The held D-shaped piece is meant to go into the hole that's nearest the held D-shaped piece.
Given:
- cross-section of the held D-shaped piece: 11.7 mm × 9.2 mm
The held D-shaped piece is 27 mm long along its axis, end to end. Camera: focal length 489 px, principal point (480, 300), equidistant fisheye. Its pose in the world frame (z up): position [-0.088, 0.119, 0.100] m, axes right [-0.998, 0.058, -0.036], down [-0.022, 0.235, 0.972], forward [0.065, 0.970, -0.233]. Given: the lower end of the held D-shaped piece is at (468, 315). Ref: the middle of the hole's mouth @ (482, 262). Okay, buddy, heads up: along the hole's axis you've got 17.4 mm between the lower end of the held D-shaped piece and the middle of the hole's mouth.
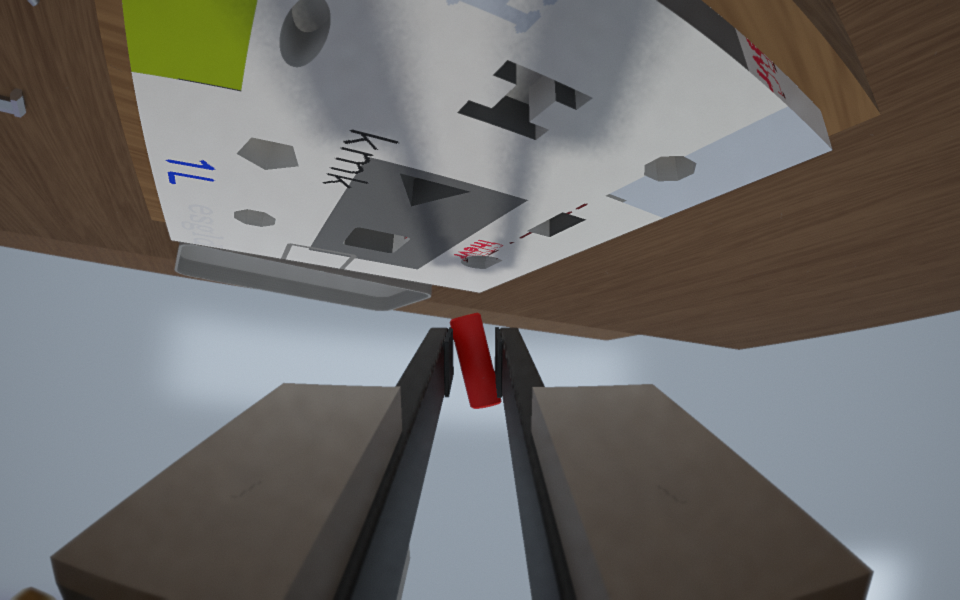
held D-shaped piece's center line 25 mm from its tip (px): (488, 398)
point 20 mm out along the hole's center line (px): (479, 327)
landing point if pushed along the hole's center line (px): (470, 258)
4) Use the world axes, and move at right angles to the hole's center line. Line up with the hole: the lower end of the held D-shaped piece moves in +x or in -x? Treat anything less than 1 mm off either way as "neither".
-x
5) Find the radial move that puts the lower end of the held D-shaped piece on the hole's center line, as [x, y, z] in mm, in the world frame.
[-3.2, 4.1, 0.0]
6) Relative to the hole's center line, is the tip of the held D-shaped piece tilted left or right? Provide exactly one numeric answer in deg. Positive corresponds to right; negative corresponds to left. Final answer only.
-16
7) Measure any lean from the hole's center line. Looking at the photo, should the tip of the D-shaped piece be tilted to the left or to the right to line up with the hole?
To the right.
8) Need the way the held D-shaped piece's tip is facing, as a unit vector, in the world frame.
[0.26, -0.18, -0.95]
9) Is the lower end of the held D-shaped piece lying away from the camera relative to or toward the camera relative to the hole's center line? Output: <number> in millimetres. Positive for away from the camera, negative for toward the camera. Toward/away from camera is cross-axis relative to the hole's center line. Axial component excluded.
-3.8
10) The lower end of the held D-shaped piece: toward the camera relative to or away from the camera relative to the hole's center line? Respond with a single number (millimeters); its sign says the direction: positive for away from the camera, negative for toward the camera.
-3.8
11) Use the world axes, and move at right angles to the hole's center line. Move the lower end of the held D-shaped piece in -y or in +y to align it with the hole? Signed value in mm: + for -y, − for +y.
-4.1
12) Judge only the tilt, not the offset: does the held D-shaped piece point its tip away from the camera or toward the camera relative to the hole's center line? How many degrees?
toward, 9°
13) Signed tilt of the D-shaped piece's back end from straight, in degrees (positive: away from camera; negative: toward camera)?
+9°
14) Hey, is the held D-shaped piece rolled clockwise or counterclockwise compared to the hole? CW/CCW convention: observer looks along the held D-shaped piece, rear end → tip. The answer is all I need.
counterclockwise
